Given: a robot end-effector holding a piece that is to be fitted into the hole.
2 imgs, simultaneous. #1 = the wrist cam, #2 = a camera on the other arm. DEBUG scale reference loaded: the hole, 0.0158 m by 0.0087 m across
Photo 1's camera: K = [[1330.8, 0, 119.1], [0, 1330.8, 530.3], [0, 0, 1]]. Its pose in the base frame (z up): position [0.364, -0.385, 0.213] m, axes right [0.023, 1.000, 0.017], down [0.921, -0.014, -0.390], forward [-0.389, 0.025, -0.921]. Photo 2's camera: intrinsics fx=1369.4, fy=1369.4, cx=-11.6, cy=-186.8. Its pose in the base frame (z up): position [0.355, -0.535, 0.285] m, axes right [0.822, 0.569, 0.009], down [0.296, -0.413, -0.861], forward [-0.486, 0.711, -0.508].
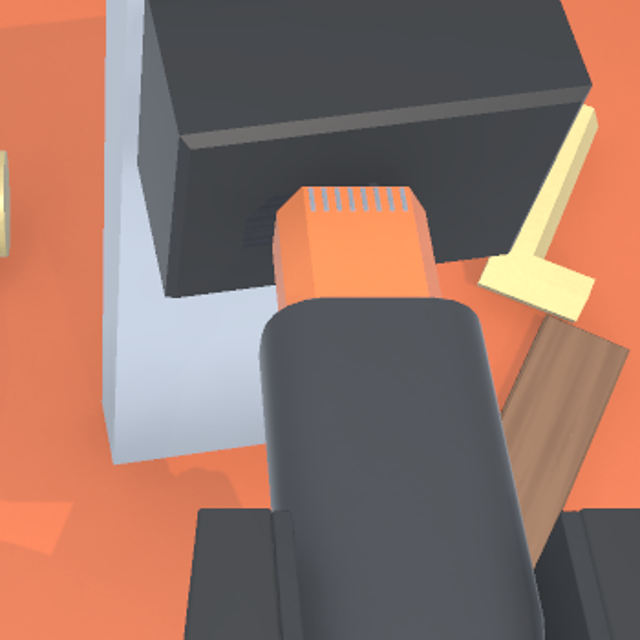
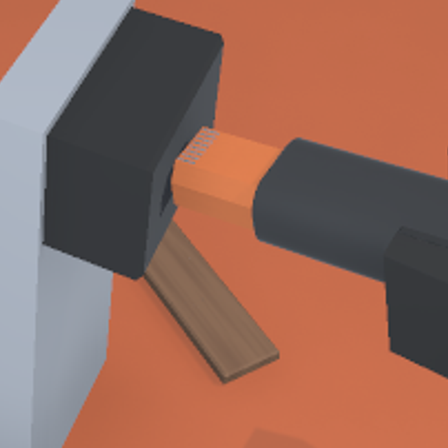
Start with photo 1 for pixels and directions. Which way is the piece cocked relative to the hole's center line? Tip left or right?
right
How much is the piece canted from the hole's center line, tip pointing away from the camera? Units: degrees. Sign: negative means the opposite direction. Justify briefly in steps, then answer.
If it were straight, the piece would be seen about 57° from end-on
It's seen about 43° from end-on
Its rear end leans 57 - 43 = 14° towards the camera, so its tip points away from the camera
Answer: +14
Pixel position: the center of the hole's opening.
(318, 214)
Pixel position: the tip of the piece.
(349, 216)
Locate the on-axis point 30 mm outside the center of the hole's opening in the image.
(385, 466)
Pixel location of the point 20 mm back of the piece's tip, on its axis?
(370, 358)
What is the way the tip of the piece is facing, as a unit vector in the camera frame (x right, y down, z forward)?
[0.00, -0.82, 0.57]
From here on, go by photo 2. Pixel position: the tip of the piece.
(190, 160)
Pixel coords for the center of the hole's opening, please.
(176, 173)
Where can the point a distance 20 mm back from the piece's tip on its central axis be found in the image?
(288, 191)
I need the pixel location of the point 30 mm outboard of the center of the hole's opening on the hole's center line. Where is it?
(333, 229)
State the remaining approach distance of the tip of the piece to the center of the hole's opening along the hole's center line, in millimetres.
1.8 mm
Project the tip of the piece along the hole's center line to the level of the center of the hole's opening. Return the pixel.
(181, 157)
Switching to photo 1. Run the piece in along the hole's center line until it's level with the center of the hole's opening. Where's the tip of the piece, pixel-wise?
(345, 201)
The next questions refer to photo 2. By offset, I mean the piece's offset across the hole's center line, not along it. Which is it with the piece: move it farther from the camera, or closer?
Move it closer to the camera, 0.7 mm.
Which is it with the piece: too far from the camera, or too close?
Too far from the camera, 0.7 mm.
